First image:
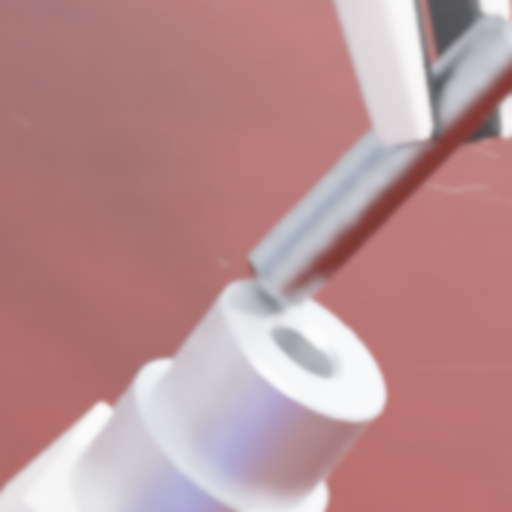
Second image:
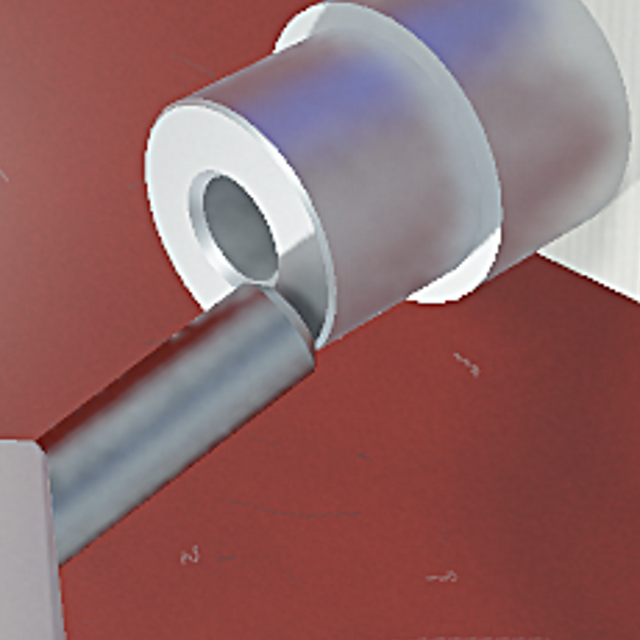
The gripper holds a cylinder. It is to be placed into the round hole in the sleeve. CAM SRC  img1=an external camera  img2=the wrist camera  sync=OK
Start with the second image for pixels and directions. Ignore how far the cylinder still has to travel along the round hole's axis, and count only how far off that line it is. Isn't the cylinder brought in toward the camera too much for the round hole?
Yes
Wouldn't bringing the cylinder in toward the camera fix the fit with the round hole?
No
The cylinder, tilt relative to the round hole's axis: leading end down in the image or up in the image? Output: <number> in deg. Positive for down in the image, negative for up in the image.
-8.0
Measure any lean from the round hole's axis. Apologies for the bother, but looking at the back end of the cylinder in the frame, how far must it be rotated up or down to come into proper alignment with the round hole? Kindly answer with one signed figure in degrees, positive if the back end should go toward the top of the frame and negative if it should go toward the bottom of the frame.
+8.0°
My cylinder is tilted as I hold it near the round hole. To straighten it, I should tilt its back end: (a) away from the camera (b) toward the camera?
b
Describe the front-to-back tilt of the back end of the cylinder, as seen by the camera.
Leaning away from the camera
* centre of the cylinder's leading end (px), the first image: (269, 288)
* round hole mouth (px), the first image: (305, 347)
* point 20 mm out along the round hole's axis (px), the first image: (408, 216)
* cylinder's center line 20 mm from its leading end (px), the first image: (394, 159)
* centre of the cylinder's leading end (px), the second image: (288, 319)
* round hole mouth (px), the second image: (232, 233)
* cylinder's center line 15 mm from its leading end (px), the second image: (128, 441)
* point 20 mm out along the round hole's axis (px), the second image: (17, 348)
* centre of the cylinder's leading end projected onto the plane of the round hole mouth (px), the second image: (300, 312)
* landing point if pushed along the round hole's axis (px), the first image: (263, 295)
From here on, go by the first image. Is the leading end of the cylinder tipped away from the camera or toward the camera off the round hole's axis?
toward
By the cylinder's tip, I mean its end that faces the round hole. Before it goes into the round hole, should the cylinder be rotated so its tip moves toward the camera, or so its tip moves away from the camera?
It should be rotated so its tip moves away from the camera.
